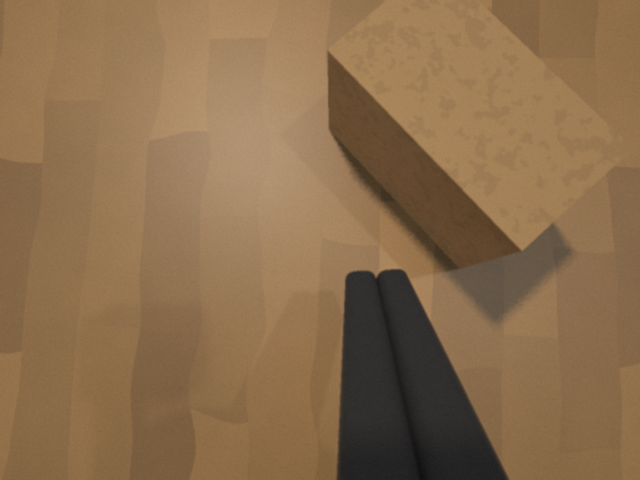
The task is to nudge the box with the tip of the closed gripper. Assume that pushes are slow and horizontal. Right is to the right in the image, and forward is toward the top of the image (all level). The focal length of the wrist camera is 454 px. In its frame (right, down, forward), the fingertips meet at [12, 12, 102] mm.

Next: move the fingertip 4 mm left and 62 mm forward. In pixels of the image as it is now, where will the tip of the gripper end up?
[355, 35]

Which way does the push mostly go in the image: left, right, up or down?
up

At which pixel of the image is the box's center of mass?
[449, 136]

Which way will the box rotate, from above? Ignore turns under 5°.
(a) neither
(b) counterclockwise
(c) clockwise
c

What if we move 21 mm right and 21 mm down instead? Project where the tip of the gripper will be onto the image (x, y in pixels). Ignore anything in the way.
[448, 295]

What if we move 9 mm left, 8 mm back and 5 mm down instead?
[333, 326]

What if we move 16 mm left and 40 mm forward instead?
[303, 122]
